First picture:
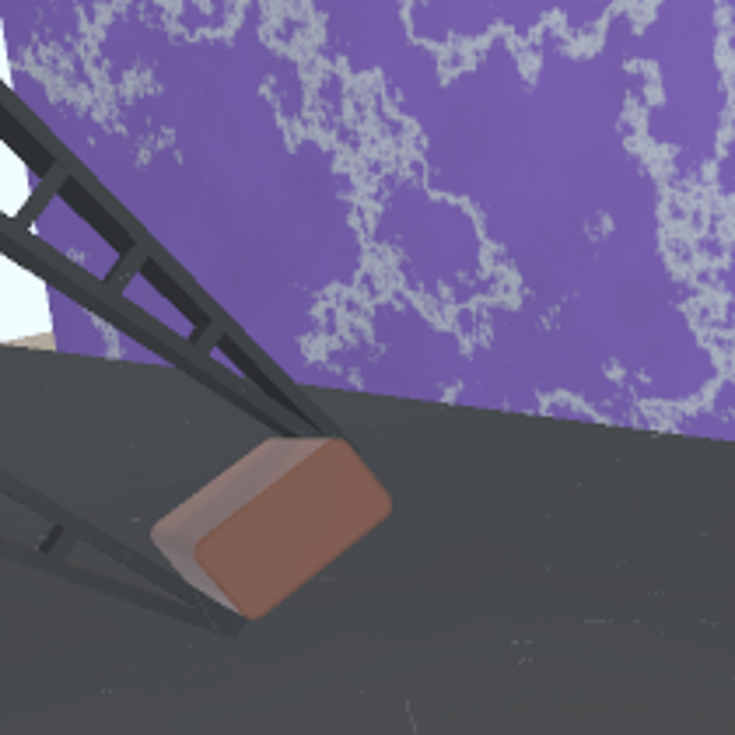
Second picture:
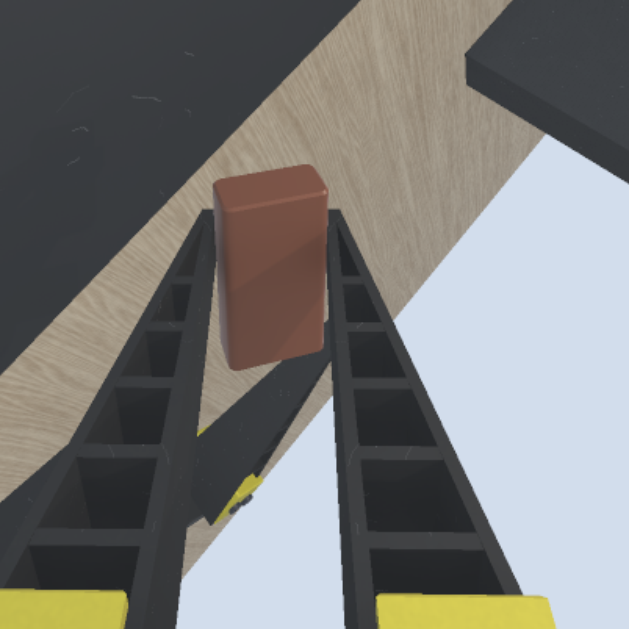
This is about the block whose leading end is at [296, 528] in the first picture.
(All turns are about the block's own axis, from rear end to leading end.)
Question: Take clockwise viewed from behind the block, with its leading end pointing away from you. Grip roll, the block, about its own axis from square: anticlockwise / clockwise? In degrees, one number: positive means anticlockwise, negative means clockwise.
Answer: 18
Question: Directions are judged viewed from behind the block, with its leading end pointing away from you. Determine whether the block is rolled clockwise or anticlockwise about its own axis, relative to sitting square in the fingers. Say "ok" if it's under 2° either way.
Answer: anticlockwise
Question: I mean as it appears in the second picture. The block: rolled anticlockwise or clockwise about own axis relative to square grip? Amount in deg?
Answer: anticlockwise, 18°
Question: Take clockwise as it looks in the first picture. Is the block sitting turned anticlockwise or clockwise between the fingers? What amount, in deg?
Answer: clockwise, 18°
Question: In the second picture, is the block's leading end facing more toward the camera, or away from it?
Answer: away
